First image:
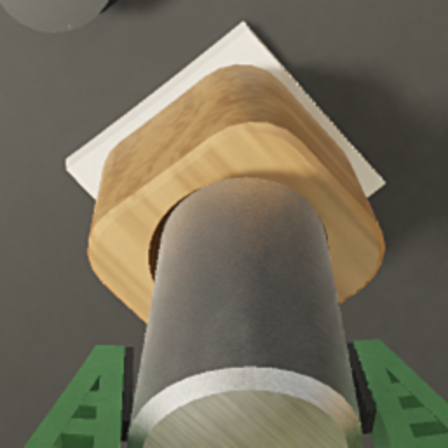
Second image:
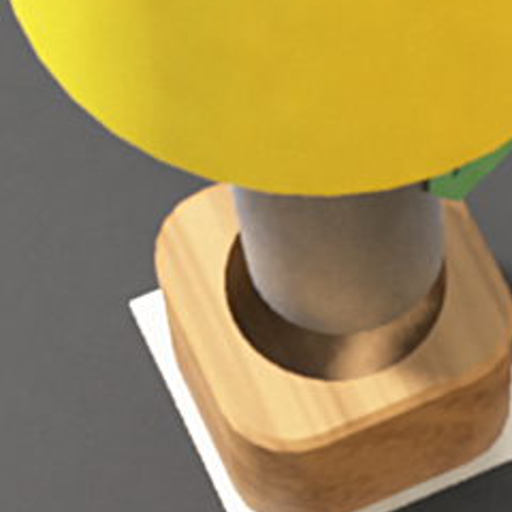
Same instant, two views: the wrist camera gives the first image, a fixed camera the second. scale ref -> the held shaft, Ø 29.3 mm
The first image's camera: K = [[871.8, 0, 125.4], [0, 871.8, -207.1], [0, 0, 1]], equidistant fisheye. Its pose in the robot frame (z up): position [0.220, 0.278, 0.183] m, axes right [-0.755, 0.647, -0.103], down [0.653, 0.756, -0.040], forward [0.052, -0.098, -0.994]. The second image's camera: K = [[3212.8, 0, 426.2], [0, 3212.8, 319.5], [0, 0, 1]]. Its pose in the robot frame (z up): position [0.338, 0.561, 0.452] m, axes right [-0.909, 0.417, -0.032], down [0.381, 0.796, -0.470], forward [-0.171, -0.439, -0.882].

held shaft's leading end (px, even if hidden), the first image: [243, 243]
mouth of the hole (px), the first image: [238, 256]
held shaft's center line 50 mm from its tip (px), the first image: [244, 424]
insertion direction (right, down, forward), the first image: [0.05, -0.02, 1.00]
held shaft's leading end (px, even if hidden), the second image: [346, 250]
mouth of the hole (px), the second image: [335, 278]
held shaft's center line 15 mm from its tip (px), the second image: [338, 204]
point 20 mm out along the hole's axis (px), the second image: [331, 219]
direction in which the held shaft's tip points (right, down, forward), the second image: [0.06, 0.42, 0.90]
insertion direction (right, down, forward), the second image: [0.00, 0.41, 0.91]
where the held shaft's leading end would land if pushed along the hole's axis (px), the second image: [346, 255]
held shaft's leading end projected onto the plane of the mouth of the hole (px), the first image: [242, 238]
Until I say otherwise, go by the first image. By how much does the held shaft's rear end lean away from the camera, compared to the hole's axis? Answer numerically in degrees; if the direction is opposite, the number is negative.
-1
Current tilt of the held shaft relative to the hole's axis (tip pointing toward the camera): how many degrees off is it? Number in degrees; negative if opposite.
-1
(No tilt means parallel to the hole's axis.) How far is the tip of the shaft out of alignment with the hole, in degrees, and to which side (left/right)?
3 degrees, right
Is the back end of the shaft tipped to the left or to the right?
left
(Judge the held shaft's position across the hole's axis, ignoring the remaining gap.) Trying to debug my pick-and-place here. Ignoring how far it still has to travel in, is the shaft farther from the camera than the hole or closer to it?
Closer
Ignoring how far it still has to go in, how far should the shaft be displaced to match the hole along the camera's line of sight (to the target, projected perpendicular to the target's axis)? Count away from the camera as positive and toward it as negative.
+3.9 mm
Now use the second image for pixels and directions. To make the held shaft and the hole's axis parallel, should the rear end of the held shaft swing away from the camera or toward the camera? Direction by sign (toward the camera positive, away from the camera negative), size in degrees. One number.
1
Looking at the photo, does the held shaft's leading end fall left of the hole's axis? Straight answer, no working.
no
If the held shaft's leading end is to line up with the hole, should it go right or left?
left
